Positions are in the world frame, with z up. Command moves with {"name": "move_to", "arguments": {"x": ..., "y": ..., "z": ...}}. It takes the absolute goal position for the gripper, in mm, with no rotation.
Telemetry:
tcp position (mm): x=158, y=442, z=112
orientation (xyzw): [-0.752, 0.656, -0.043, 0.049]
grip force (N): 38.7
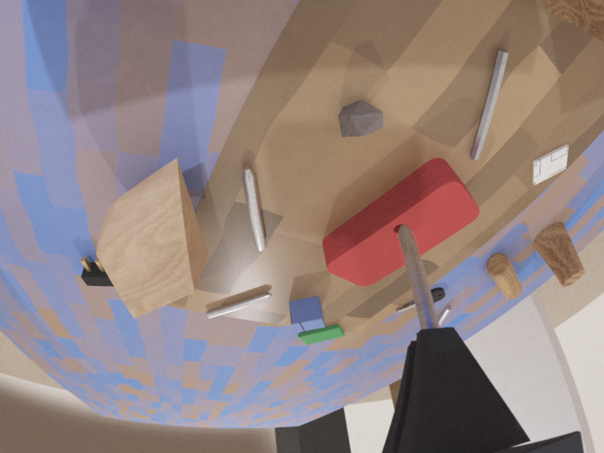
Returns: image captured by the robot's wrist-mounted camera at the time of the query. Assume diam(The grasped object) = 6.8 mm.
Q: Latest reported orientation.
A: [-0.752, 0.656, -0.043, 0.049]

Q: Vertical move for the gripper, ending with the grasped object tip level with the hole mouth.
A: {"name": "move_to", "arguments": {"x": 158, "y": 442, "z": 84}}
